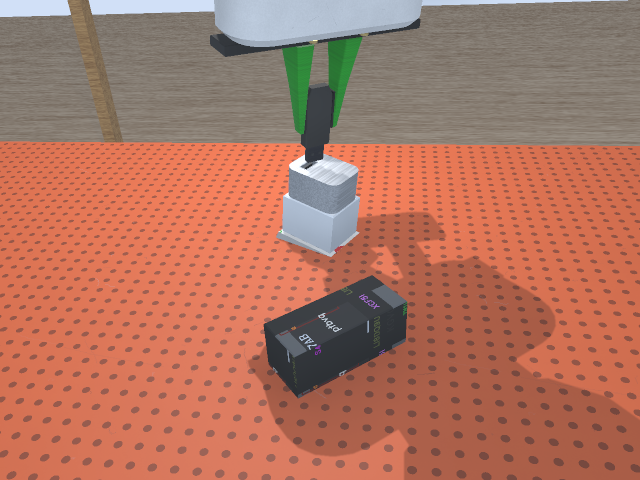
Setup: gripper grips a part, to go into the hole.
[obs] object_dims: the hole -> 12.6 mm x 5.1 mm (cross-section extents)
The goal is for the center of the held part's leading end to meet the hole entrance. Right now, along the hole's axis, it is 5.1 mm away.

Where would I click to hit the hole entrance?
(308, 164)
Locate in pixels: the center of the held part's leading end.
(313, 159)
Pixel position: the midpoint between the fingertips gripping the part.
(315, 128)
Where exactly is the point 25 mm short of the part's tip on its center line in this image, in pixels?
(315, 125)
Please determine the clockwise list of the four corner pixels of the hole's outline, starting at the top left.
(300, 166), (311, 159), (317, 162), (306, 169)
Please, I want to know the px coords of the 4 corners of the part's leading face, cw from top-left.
(304, 160), (319, 156), (323, 159), (307, 163)
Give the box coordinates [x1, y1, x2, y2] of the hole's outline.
[300, 159, 317, 169]
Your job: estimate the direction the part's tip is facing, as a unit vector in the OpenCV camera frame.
[-0.05, 0.79, 0.61]
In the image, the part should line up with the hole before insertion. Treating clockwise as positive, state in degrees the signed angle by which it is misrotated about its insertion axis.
+23°
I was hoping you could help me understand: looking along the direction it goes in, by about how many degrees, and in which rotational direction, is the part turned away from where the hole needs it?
23° clockwise
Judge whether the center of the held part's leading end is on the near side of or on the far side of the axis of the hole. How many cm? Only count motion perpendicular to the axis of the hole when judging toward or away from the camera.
Near side, 0.22 cm
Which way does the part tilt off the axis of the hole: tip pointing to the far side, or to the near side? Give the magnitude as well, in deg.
0°
